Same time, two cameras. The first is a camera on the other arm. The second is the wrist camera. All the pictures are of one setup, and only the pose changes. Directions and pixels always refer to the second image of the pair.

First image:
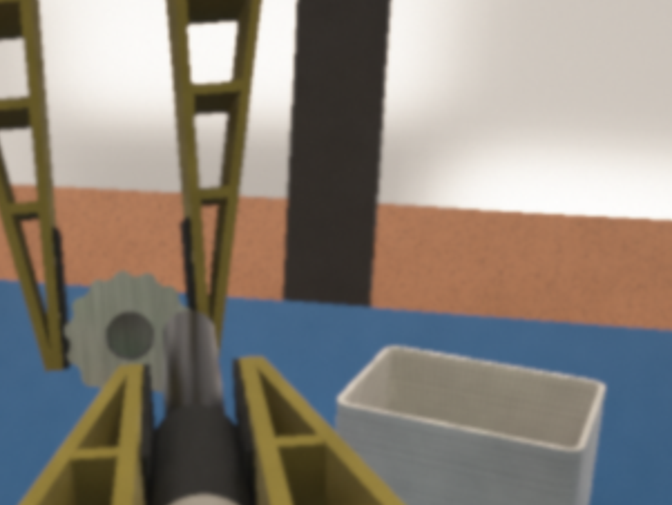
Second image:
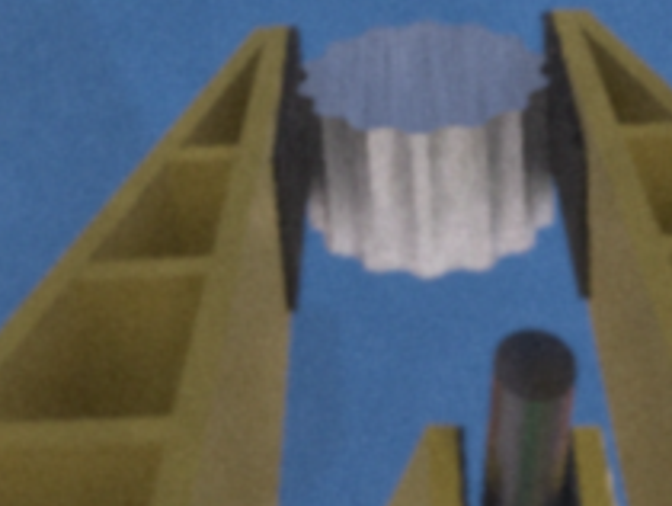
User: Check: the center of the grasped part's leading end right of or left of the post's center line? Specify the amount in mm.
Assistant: 10.7 mm left
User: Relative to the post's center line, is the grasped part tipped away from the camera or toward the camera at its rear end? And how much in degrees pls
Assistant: 19° away
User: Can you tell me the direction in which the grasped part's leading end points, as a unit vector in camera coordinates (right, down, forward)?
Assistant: [0.08, 0.94, 0.33]
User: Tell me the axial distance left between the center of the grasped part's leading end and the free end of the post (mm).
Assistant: 15.7

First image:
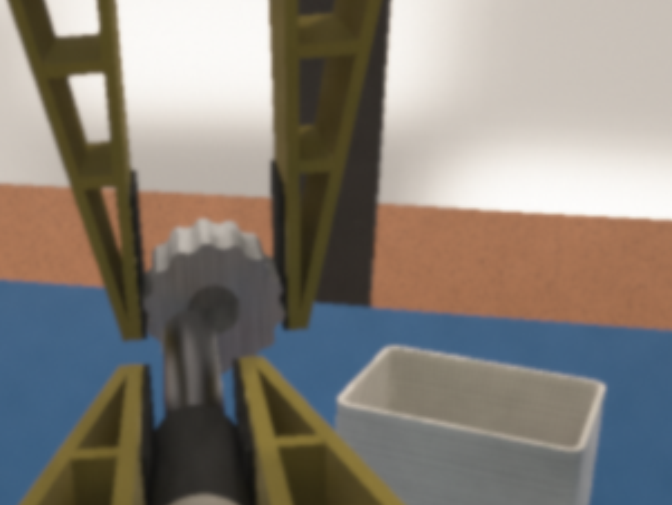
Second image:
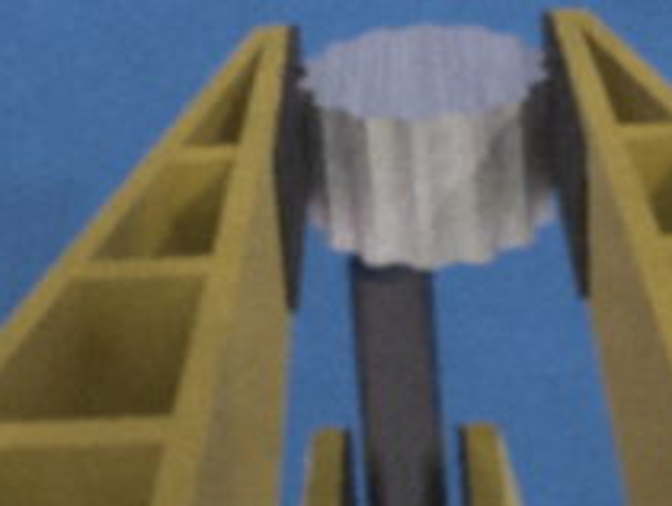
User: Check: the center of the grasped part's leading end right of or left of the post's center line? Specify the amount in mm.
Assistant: 4.2 mm right
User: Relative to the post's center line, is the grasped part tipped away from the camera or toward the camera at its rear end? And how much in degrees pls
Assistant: 0°
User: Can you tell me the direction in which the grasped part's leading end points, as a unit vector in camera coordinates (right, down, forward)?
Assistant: [0.08, 0.96, 0.27]
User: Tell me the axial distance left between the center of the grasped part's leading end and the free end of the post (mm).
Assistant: 6.1

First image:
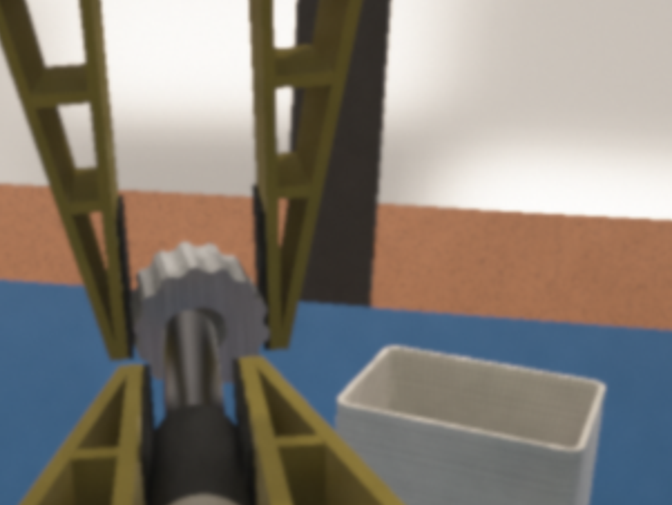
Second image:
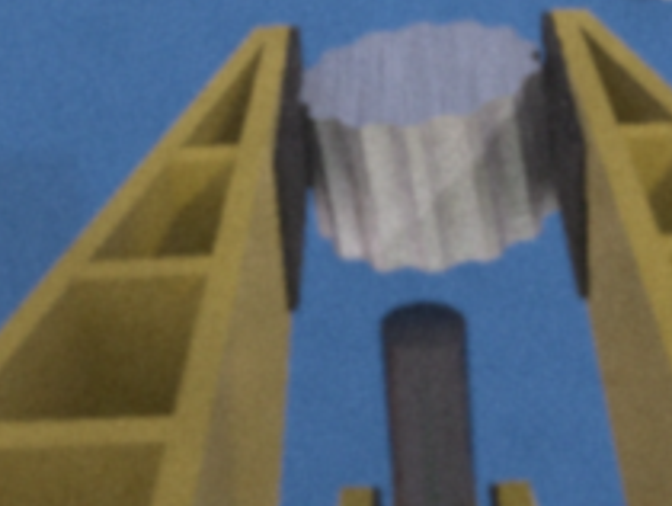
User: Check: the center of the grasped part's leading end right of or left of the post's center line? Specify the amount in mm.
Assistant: 2.2 mm right
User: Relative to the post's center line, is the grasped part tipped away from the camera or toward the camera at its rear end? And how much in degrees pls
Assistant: 0°
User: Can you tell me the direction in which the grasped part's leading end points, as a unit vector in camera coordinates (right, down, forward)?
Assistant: [0.18, 0.94, 0.27]
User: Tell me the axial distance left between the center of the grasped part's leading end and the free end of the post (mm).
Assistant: 9.9

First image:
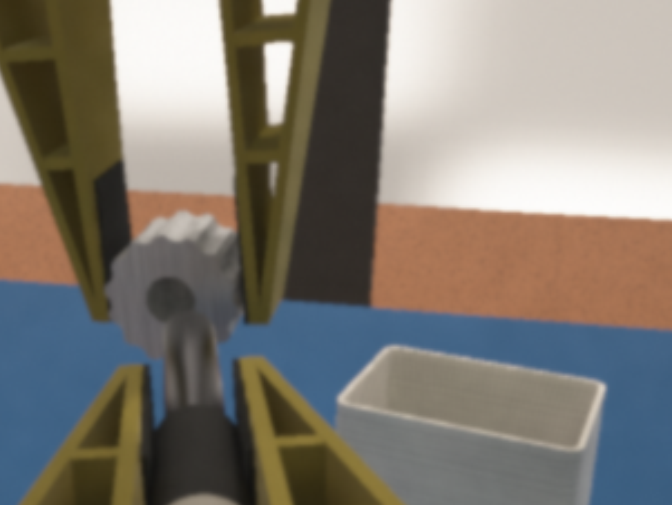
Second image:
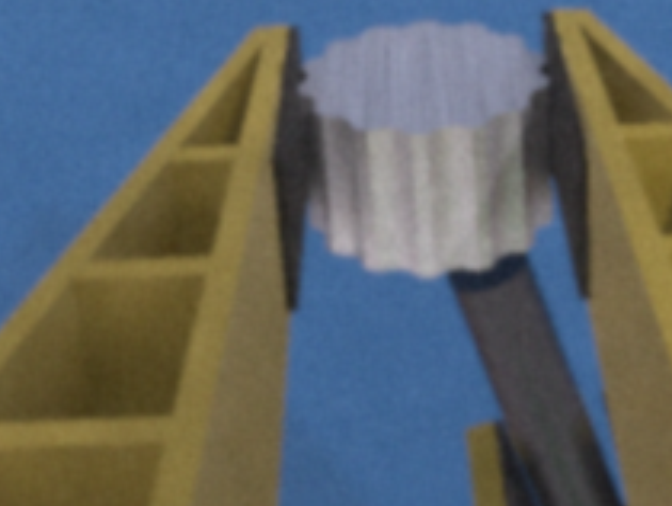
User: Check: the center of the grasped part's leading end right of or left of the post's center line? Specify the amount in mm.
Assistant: 2.9 mm left
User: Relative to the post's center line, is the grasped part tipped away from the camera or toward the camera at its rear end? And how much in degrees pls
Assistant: 2° toward
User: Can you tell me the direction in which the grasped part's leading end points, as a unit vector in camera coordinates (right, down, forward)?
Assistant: [0.08, 0.94, 0.33]
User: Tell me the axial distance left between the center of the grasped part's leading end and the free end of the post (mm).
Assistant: 9.1

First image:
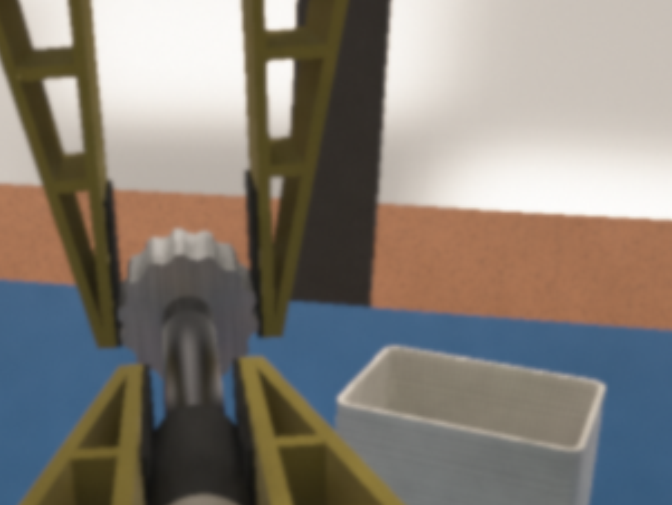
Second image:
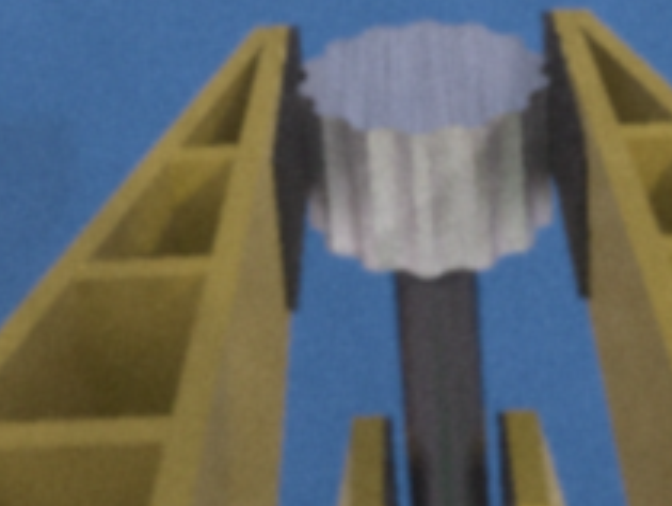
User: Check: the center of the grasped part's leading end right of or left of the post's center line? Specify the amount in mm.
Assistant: 0.0 mm
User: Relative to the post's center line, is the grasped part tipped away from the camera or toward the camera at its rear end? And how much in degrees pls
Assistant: 0°
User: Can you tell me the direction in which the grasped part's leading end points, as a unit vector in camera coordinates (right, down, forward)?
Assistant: [0.08, 0.94, 0.33]
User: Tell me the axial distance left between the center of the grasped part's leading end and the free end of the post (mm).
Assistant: 5.8

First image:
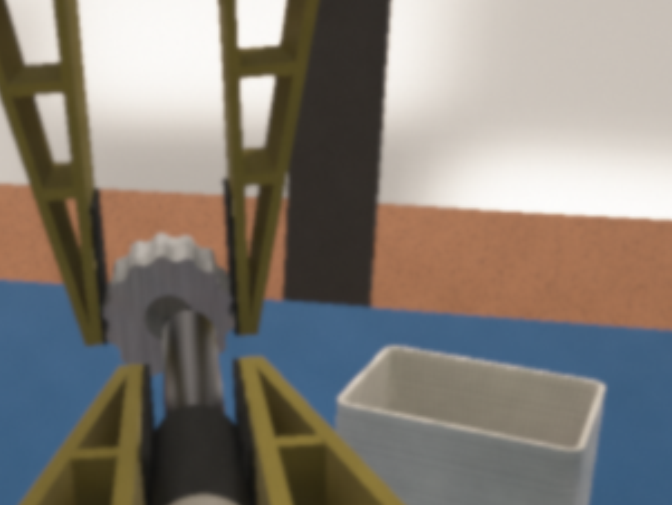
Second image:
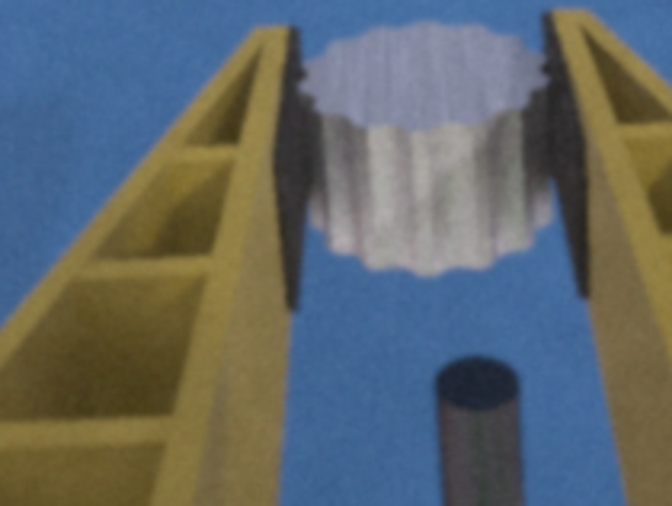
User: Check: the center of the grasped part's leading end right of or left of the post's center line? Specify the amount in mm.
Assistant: 3.3 mm left
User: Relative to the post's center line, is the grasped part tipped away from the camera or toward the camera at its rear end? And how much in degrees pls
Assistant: 1° away
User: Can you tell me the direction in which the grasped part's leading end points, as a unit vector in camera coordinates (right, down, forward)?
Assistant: [0.08, 0.95, 0.31]
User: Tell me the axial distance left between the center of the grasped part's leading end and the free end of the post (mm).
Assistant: 16.6
